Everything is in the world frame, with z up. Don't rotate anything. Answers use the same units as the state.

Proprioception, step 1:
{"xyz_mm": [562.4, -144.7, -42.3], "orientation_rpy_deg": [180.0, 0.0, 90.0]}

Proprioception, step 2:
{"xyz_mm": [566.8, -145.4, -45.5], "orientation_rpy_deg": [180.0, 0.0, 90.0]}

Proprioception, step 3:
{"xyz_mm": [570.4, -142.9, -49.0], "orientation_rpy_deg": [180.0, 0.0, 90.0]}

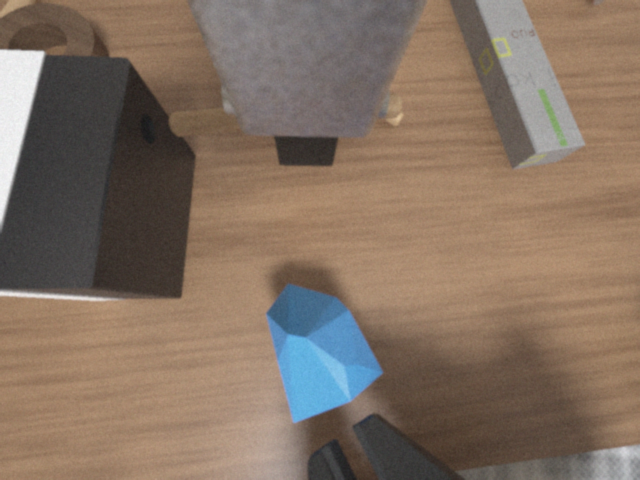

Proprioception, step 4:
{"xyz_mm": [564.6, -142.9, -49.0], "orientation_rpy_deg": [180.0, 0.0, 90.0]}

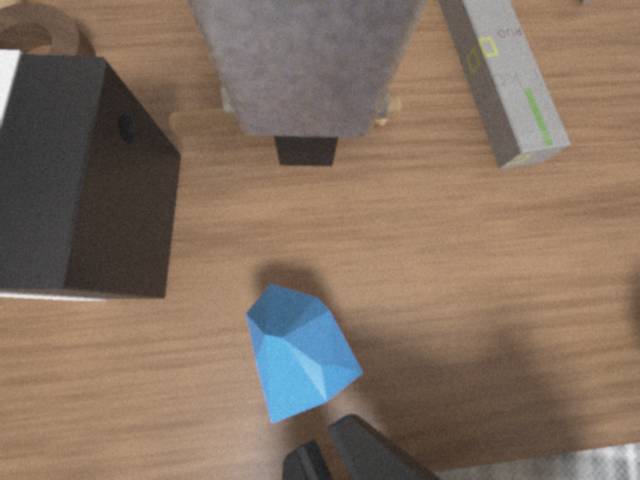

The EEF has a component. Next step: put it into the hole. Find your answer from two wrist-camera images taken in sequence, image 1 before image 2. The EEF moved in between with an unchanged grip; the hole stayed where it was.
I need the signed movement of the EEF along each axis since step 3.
[-5.8, 0.0, 0.0]
